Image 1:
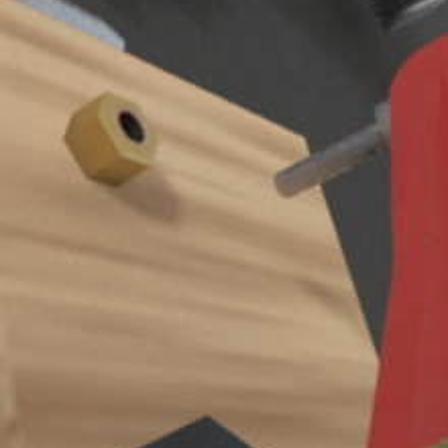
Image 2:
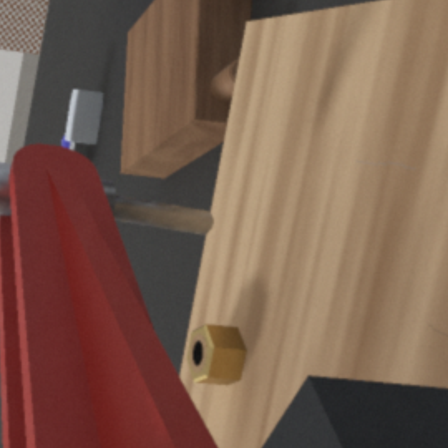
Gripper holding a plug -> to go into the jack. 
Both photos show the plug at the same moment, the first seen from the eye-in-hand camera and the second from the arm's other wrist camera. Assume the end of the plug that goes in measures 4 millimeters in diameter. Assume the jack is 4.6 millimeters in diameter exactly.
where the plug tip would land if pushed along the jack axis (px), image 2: (236, 226)
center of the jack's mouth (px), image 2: (198, 353)
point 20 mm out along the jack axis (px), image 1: (256, 45)
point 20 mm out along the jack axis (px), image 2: (88, 343)
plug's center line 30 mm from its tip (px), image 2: (34, 194)
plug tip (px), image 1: (279, 187)
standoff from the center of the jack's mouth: 0.0046 m
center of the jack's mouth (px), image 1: (131, 127)
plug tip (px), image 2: (209, 223)

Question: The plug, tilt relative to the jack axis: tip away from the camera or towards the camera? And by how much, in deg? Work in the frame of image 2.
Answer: away, 3 degrees

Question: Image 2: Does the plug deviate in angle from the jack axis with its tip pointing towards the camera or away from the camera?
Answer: away
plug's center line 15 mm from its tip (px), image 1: (371, 141)

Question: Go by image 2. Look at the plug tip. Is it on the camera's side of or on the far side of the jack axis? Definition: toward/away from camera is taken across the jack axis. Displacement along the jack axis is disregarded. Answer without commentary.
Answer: camera's side

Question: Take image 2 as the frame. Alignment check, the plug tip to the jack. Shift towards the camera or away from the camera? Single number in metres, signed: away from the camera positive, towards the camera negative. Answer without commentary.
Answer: 0.0099

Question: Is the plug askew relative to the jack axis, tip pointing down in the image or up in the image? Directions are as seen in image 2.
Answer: down

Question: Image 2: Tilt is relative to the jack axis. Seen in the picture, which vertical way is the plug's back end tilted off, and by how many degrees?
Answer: Up, 3°
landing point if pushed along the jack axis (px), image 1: (253, 202)
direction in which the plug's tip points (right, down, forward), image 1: [-0.84, 0.41, 0.34]
